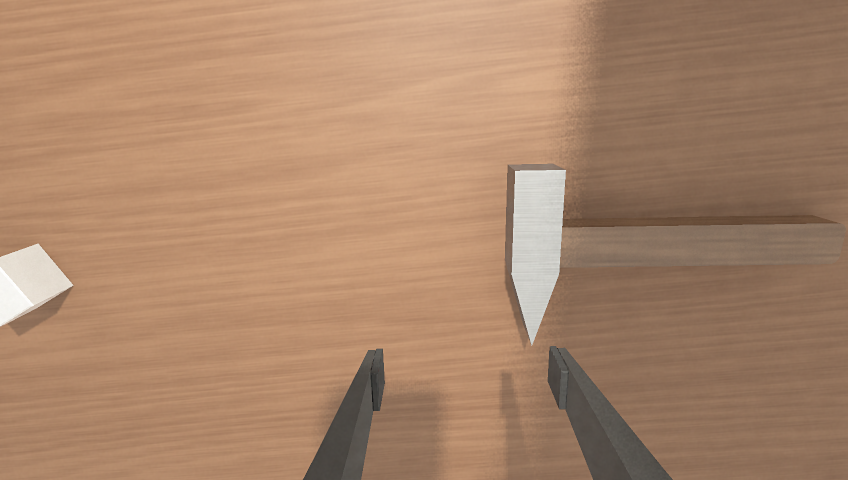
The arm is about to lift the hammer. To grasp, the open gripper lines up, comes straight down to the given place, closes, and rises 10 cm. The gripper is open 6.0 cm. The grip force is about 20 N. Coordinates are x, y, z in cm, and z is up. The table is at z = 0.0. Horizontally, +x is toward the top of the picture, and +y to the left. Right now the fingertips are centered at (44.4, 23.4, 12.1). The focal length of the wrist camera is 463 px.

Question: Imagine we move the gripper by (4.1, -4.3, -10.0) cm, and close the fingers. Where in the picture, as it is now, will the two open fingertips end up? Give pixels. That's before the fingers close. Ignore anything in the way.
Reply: (479, 200) and (590, 198)

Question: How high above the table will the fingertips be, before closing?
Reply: 2.1 cm

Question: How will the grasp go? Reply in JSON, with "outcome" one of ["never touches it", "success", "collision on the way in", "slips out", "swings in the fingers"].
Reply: {"outcome": "success"}

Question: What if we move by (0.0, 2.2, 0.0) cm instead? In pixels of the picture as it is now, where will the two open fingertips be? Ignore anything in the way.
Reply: (324, 364) and (487, 363)

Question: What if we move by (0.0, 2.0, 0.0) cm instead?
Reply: (330, 365) and (493, 363)

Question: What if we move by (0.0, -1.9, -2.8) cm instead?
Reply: (435, 330) and (577, 328)
